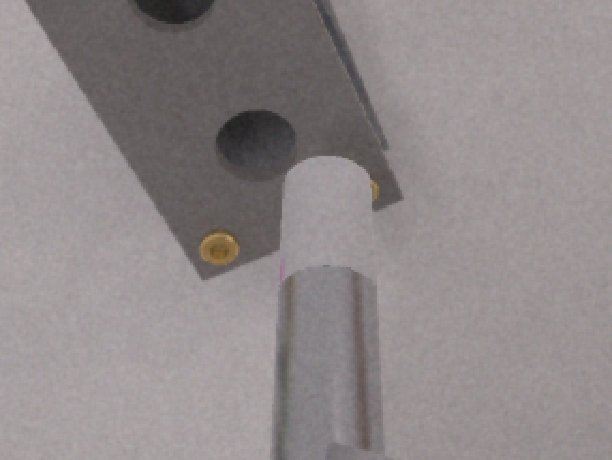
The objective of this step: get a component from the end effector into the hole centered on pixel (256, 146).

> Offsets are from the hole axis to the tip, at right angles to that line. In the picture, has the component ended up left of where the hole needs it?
No

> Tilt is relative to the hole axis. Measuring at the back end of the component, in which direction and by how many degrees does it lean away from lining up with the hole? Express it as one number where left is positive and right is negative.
+7°

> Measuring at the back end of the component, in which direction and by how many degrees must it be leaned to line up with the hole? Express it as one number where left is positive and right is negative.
-7°

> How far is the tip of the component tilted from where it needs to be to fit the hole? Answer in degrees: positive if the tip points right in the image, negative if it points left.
+7°

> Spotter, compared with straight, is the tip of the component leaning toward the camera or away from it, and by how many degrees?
Toward the camera, 16°

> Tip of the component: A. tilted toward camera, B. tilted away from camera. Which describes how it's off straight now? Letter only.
A

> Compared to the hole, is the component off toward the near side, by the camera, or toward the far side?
Toward the near side, 4 mm.
